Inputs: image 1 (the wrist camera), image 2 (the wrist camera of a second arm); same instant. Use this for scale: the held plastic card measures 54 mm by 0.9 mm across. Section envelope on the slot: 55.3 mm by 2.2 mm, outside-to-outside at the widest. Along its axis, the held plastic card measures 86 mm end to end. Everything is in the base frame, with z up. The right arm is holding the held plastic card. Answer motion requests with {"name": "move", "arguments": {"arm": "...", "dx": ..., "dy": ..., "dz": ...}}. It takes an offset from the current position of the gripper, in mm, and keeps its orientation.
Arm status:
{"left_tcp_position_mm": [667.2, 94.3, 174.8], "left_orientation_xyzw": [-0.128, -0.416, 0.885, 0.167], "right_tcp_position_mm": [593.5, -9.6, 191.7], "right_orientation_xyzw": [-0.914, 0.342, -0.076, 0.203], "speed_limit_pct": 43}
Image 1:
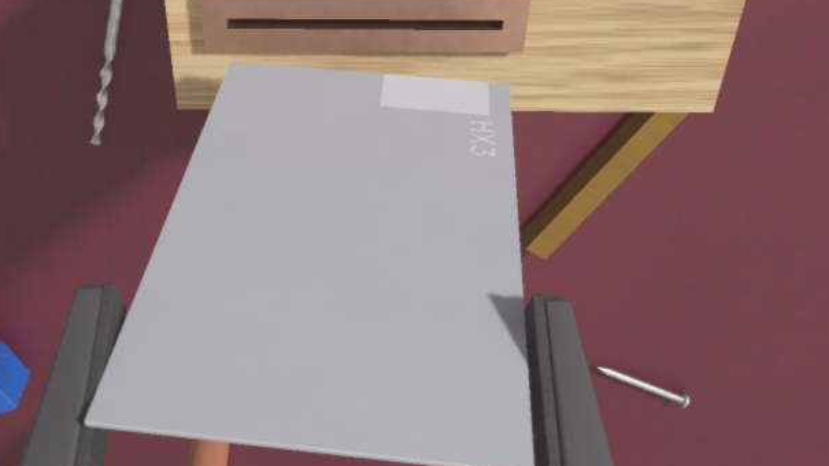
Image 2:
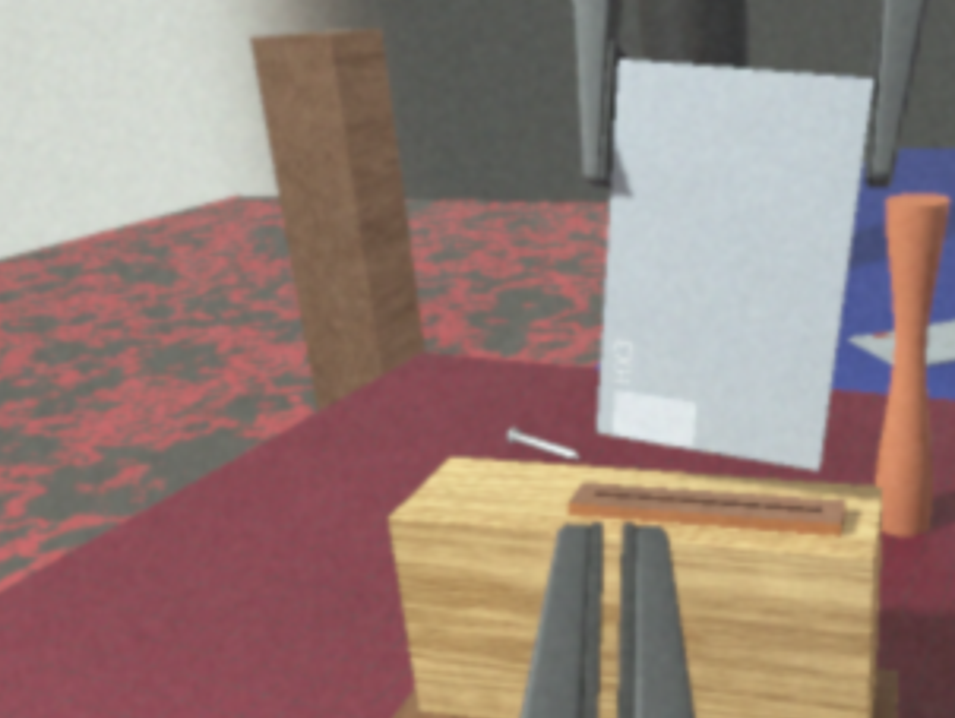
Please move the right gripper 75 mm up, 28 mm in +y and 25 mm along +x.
{"name": "move", "arguments": {"arm": "right", "dx": 25.0, "dy": 28.0, "dz": 75.0}}
